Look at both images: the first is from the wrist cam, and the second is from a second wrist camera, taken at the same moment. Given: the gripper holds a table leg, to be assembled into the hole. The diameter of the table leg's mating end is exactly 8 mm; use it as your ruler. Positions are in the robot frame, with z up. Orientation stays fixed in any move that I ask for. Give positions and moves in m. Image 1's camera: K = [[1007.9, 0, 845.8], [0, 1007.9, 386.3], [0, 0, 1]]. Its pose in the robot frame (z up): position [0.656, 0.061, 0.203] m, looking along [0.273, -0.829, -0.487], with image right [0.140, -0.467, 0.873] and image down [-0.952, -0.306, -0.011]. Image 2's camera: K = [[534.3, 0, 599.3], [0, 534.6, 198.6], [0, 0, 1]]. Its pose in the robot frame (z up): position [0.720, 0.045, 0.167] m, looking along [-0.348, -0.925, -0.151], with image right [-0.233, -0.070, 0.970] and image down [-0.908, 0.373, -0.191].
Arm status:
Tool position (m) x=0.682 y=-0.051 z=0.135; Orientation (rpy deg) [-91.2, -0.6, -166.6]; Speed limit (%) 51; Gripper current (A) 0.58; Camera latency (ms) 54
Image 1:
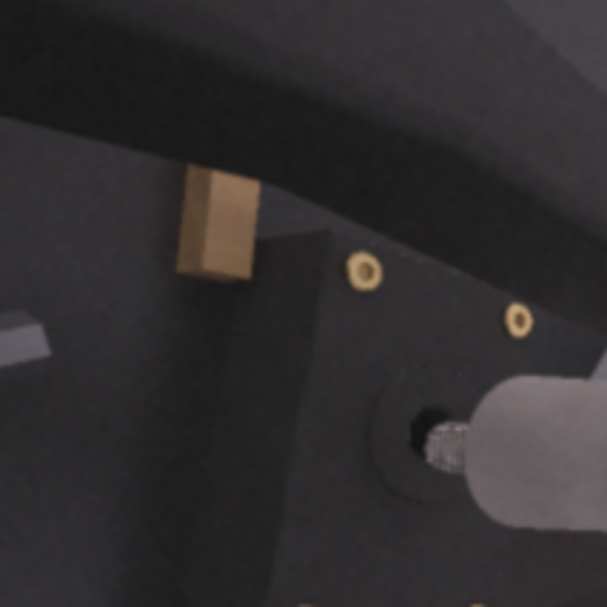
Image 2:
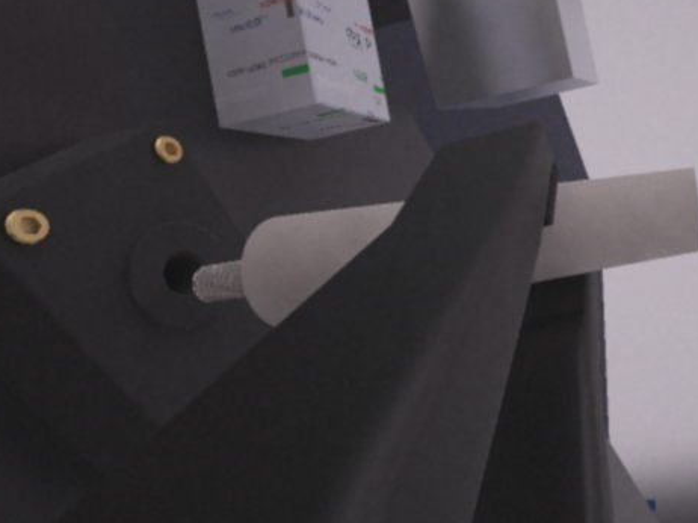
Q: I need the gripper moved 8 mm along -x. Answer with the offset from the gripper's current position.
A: x=-0.008 y=0.000 z=0.000

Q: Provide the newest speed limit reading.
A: 51%

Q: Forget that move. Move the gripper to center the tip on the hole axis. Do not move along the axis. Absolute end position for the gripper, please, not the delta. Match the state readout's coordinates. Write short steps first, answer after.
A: Now at x=0.682 y=-0.051 z=0.135
Move by x=0.003 y=-0.002 z=0.000
x: 0.682 + 0.003 = 0.685
y: -0.051 - 0.002 = -0.053
z: 0.135 + 0.000 = 0.135
Final answer: x=0.685 y=-0.053 z=0.135
